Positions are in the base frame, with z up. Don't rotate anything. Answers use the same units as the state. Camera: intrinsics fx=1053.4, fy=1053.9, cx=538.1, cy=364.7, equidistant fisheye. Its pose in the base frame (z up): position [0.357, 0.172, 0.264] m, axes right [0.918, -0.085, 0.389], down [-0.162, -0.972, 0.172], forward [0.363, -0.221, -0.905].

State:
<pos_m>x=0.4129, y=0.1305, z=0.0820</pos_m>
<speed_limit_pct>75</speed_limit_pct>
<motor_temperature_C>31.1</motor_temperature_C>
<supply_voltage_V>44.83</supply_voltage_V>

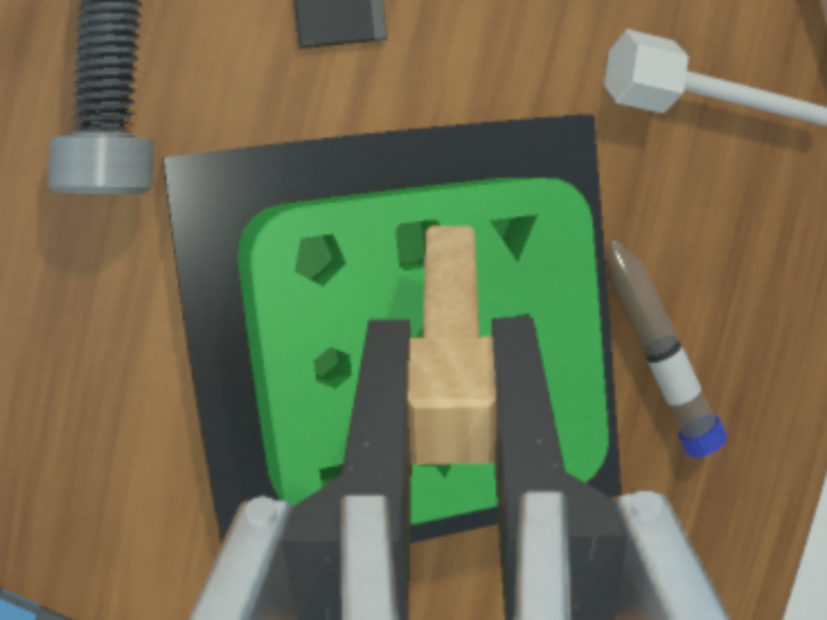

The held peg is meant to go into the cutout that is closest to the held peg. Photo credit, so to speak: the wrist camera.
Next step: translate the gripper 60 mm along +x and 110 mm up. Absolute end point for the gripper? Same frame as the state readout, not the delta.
x=0.4729, y=0.1305, z=0.1920
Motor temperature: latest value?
31.1 C
